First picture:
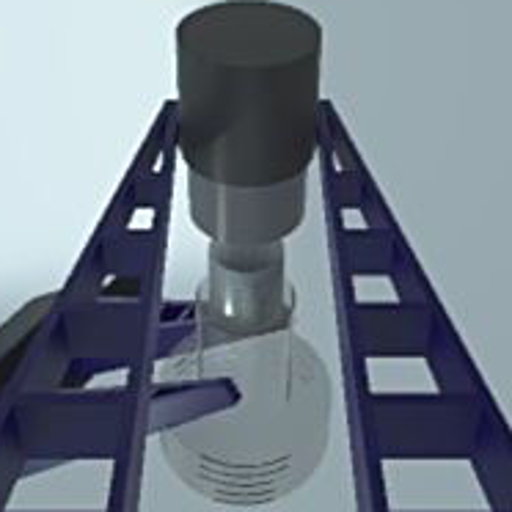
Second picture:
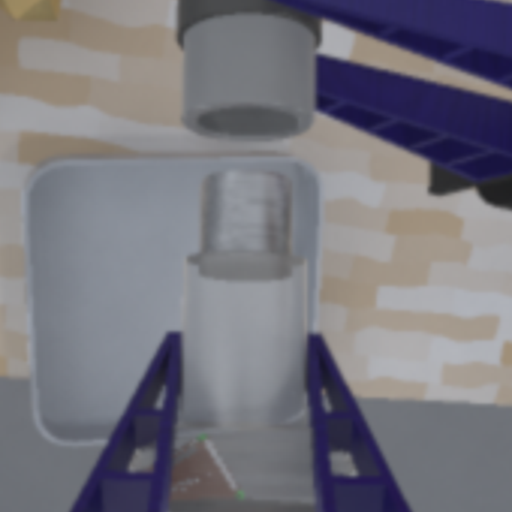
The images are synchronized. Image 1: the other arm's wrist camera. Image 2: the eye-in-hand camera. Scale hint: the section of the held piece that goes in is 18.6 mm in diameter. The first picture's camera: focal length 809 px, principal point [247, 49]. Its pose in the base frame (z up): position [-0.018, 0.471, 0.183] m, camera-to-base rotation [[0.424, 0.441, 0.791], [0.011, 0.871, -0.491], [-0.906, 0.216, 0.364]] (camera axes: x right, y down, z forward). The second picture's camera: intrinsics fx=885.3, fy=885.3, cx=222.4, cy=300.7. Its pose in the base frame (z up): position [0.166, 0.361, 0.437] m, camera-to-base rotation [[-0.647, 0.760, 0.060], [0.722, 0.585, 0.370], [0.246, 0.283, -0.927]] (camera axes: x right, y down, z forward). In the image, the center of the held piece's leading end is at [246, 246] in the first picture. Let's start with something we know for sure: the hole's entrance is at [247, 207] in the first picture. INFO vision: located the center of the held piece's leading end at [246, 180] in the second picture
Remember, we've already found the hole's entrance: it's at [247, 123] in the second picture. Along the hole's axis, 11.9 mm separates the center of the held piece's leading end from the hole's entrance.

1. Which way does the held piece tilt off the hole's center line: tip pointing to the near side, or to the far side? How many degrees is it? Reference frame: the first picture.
0°
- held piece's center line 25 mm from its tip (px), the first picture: [245, 321]
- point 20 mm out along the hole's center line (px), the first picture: [246, 271]
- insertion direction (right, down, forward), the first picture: [0.01, -0.88, -0.48]
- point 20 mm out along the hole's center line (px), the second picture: [246, 219]
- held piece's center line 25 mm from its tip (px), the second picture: [244, 302]
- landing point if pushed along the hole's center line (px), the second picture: [247, 123]
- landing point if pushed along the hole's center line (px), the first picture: [246, 206]
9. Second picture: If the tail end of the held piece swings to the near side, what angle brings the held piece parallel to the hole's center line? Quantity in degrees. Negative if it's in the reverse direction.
0
